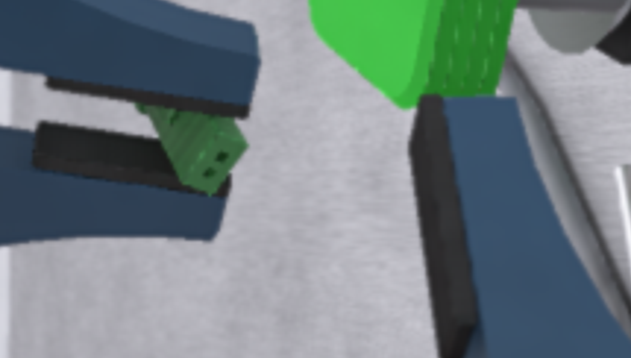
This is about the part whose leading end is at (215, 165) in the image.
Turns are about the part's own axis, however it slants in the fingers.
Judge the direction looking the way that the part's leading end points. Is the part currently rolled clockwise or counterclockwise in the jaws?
Counterclockwise
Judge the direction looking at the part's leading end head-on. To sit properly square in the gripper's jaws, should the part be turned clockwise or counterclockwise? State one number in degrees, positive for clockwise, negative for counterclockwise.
-24
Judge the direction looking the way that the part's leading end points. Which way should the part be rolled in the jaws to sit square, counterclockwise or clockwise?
Clockwise
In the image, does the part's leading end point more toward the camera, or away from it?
Toward
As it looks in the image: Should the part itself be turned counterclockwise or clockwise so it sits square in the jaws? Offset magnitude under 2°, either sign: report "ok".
Counterclockwise
